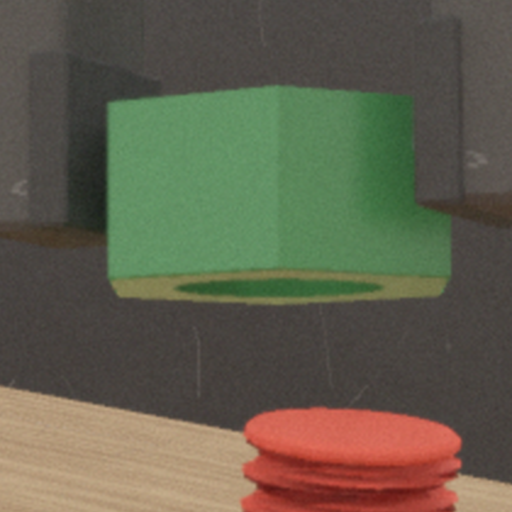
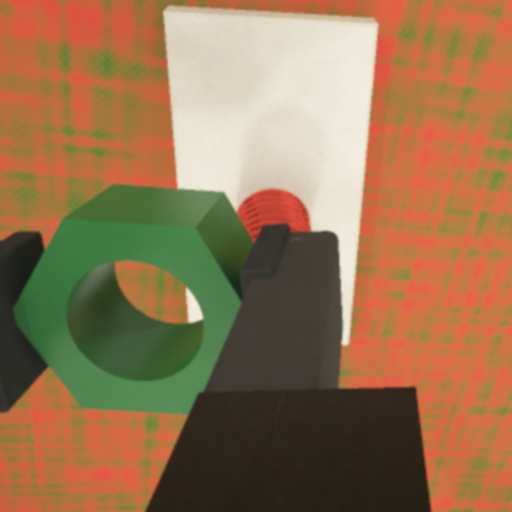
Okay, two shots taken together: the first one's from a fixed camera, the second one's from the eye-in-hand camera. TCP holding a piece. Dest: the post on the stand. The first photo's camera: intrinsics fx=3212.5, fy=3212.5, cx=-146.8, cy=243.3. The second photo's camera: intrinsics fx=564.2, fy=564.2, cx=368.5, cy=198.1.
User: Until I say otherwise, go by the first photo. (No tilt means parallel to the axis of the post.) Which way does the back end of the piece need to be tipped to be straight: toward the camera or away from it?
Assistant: The back end needs to be tipped toward the camera.

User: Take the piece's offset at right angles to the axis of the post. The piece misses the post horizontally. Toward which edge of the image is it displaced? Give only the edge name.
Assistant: left

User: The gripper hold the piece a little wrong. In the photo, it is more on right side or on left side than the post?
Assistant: Left side

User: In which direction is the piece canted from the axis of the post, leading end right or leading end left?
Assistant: Right

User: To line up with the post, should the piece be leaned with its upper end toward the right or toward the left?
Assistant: Its upper end should be leaned toward the right.

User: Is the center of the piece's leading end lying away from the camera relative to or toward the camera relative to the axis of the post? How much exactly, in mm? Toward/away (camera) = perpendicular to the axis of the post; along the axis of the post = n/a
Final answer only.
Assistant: Away, 27.4 mm

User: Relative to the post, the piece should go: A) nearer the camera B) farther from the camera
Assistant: A
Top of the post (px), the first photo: [353, 427]
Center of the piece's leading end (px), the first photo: [278, 288]
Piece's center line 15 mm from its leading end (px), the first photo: [277, 160]
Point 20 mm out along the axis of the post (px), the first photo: [364, 244]
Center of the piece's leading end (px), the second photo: [173, 273]
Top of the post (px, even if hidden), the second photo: [273, 309]
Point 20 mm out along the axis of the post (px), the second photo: [274, 367]
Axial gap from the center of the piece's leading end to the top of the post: 10.8 mm
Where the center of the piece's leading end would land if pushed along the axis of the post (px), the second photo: [179, 245]
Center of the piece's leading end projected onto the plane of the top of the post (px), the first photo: [273, 380]

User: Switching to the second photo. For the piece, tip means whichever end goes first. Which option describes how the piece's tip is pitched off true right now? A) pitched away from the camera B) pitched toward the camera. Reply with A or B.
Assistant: A

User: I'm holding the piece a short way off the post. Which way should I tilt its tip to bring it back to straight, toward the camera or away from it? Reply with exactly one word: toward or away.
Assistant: toward

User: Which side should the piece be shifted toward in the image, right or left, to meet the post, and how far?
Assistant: Right, 23.3 mm

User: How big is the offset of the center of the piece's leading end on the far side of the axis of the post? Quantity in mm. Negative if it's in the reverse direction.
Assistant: -17.0

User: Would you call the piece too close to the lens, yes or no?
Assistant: Yes
